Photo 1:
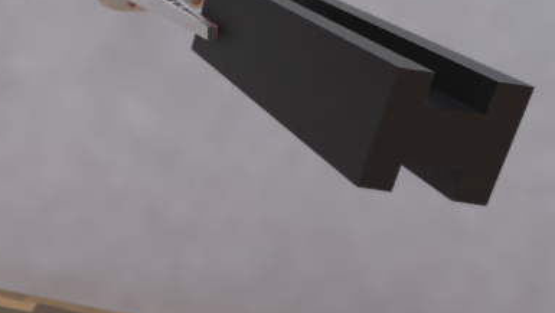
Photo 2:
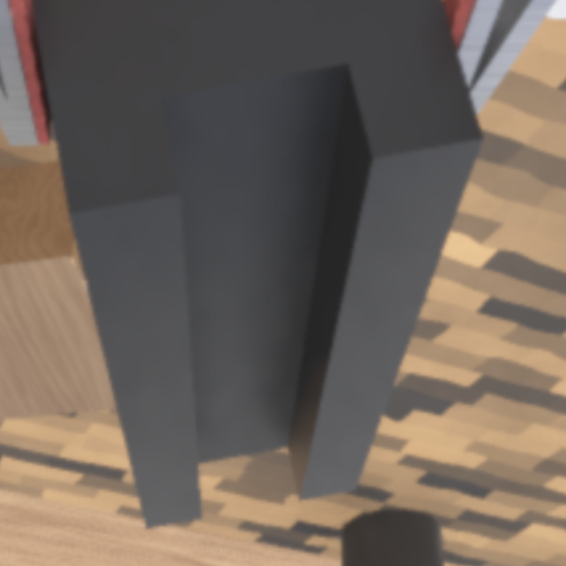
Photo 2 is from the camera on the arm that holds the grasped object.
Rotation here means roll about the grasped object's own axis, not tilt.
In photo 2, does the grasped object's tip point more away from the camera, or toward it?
away

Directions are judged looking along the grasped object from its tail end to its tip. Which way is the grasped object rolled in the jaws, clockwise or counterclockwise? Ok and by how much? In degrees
counterclockwise, 11.3°

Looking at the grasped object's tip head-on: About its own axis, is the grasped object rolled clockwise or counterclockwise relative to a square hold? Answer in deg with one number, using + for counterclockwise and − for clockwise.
-11.3

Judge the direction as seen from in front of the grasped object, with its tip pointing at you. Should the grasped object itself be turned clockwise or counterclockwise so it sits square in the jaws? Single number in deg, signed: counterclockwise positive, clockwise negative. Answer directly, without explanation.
11.3
